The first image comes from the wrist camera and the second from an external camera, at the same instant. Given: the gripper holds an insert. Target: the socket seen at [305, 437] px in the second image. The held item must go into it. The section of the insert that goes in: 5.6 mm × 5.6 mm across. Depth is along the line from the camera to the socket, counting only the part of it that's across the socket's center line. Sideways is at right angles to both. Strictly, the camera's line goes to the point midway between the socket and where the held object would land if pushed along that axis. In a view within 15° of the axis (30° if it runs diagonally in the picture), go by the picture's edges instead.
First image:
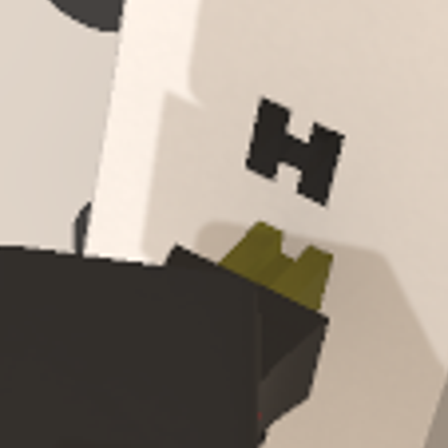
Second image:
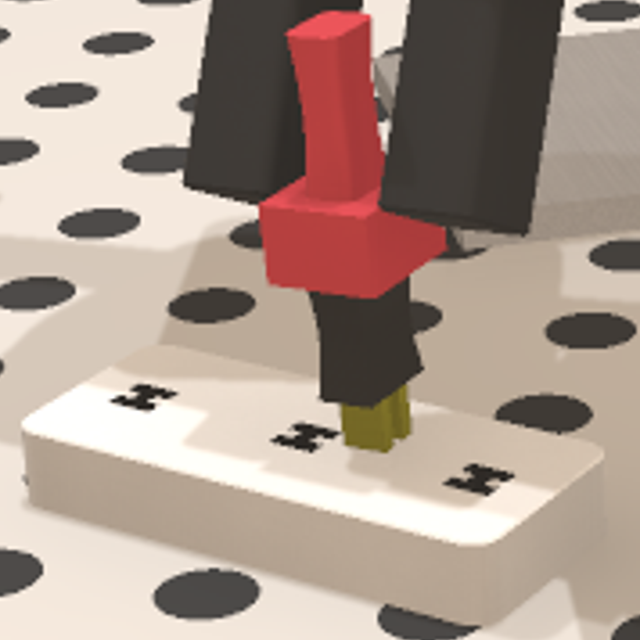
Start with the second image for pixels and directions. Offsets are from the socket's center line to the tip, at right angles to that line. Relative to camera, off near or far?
Near

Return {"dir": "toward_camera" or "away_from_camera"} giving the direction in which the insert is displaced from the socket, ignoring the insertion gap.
{"dir": "toward_camera"}

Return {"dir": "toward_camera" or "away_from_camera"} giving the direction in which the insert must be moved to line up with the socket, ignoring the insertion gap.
{"dir": "away_from_camera"}

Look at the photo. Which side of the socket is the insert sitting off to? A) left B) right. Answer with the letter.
B

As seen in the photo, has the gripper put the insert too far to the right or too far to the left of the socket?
It has put it too far to the right.

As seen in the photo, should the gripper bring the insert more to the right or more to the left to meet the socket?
It should bring it more to the left.

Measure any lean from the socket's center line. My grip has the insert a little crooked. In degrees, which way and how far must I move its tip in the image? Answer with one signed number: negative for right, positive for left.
3°

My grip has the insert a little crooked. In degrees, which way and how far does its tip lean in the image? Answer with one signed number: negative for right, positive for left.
-3°

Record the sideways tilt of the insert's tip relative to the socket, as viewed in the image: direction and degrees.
Right, 3°
